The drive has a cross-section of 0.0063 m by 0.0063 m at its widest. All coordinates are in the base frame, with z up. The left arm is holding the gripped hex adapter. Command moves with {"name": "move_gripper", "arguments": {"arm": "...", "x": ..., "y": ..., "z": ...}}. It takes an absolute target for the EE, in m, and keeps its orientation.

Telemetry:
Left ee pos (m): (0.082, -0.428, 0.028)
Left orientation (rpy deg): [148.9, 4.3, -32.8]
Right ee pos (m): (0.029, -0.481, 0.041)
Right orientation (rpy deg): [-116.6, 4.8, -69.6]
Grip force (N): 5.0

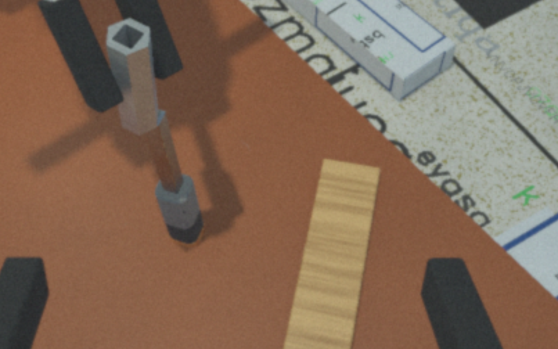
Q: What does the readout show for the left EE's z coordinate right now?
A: 0.028 m
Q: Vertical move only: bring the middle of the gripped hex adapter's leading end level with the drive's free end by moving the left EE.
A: {"name": "move_gripper", "arguments": {"arm": "left", "x": 0.082, "y": -0.428, "z": 0.027}}
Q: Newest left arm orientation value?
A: [148.9, 4.3, -32.8]
